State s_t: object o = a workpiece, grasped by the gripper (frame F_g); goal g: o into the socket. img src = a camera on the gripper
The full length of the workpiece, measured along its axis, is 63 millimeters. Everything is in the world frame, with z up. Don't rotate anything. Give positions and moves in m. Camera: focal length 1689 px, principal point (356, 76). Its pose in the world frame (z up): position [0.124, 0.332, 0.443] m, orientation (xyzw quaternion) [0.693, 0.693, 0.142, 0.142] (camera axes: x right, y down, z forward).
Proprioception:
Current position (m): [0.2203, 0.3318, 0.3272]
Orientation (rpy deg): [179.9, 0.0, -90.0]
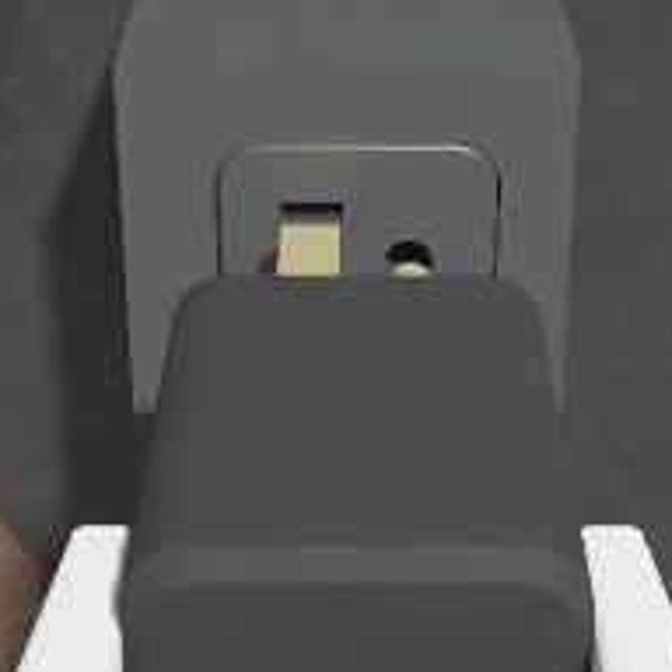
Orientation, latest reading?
[179.9, 0.0, -90.0]
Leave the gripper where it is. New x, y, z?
[0.2203, 0.3318, 0.3272]
